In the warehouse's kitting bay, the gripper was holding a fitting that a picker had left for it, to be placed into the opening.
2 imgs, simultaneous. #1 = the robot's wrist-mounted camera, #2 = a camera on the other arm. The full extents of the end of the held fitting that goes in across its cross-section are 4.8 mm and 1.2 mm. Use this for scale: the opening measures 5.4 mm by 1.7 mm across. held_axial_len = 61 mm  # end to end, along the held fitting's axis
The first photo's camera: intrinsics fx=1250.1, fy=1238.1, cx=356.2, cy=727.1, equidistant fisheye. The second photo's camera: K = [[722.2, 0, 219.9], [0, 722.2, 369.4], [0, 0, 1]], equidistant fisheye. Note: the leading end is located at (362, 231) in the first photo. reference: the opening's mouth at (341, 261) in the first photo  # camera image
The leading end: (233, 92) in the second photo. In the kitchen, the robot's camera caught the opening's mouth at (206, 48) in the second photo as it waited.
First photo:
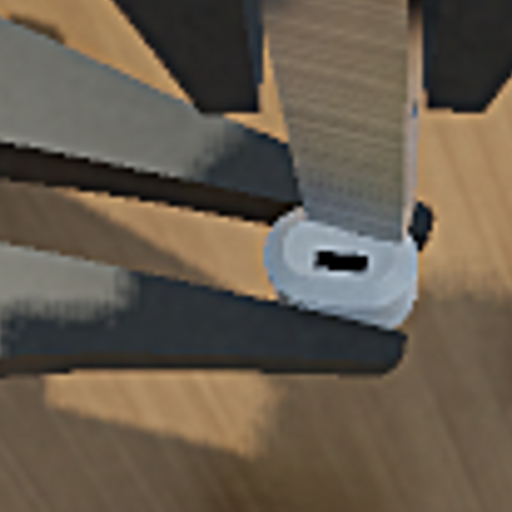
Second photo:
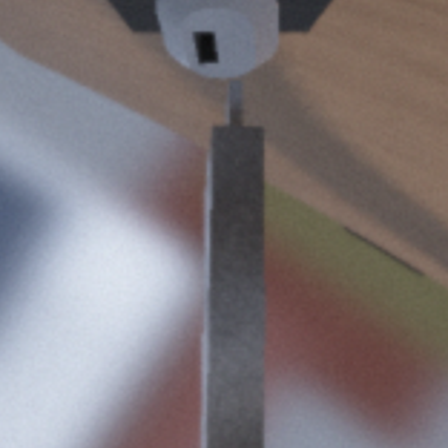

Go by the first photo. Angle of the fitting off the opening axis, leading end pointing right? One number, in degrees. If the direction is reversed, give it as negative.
0
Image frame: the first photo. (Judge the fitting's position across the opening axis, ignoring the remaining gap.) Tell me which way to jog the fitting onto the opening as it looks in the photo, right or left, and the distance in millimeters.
Left, 3 millimeters
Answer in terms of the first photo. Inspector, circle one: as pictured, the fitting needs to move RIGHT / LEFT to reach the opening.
Left
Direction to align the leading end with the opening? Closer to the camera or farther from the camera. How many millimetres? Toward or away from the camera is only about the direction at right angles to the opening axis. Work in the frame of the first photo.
closer, 2 mm
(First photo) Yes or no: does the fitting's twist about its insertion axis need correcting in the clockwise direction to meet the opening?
No
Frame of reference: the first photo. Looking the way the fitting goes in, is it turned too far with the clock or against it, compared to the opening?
With it
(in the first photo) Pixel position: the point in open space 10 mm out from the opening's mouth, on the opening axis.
(337, 235)
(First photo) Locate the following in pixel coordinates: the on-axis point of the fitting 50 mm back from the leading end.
(344, 23)
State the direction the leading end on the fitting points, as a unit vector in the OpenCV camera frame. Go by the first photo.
[0.03, -0.09, 1.00]
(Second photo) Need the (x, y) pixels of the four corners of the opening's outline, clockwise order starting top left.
(194, 33), (212, 32), (217, 62), (200, 63)
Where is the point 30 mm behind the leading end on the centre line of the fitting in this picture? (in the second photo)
(231, 393)
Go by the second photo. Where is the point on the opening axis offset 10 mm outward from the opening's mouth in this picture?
(204, 134)
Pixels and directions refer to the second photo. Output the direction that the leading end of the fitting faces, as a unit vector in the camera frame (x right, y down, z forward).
[0.01, -0.99, 0.16]
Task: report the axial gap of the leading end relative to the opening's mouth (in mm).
4 mm
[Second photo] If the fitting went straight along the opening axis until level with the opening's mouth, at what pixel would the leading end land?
(233, 59)
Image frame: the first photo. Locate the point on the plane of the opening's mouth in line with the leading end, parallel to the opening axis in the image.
(363, 242)
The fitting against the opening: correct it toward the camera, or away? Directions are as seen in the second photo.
toward the camera
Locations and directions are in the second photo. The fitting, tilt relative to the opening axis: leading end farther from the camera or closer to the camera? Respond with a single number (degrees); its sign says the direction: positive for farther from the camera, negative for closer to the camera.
0
